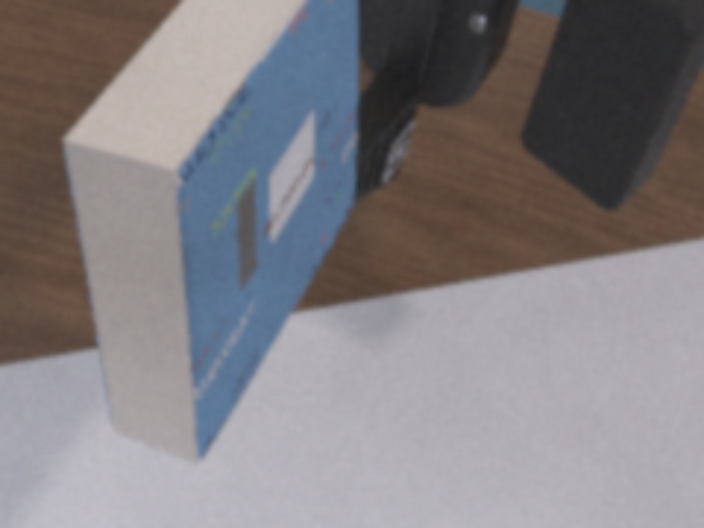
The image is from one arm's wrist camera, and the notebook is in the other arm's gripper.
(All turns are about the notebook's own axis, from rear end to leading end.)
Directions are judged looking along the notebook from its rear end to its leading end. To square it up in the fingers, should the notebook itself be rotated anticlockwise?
Yes
